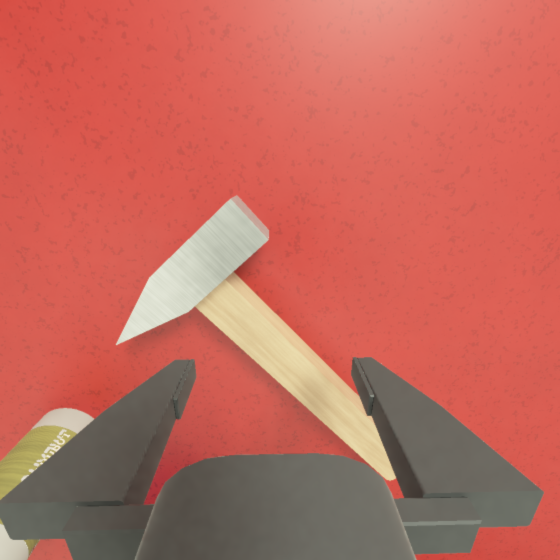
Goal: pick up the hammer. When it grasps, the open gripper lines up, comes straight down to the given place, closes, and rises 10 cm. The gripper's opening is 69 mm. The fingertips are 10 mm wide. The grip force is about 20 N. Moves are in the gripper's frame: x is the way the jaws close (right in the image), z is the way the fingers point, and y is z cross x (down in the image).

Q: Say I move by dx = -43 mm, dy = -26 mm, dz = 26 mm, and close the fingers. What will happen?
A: The fingers miss it, and close on air.
